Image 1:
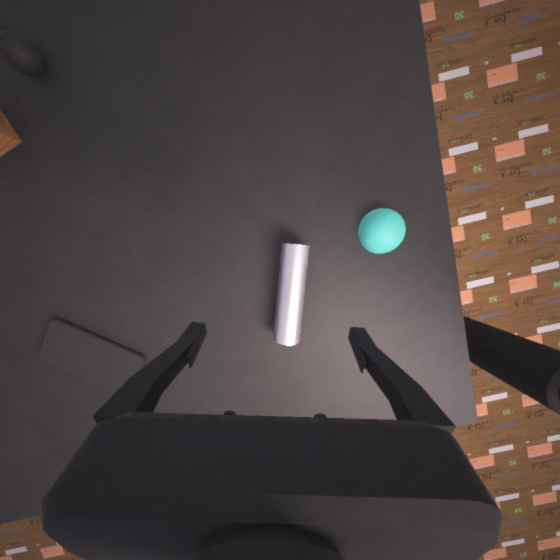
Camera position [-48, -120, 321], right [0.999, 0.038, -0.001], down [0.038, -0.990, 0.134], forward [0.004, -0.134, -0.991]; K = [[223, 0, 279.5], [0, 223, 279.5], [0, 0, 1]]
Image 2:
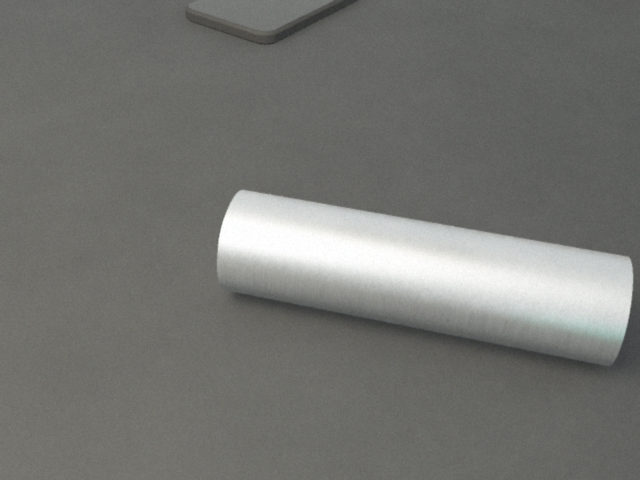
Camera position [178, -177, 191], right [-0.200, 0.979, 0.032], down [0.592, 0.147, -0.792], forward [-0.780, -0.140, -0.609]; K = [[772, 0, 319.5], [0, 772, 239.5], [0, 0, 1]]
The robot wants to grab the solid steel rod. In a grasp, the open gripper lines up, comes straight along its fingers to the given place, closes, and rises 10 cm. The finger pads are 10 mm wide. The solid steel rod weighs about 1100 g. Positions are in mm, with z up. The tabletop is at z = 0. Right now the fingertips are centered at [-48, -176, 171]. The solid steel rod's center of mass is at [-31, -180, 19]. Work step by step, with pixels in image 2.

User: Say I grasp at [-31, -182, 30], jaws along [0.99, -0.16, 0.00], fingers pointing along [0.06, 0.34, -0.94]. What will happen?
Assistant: Open fingertips: [368, 346] and [448, 175]
Their height above the table: 30 mm
Way in: clear.
The fingers overlap it by 10 mm from their tips.
They meet a corner or a slope.
That's too steep for friction to hold.
Answer: It slips out of the fingers as they lift.
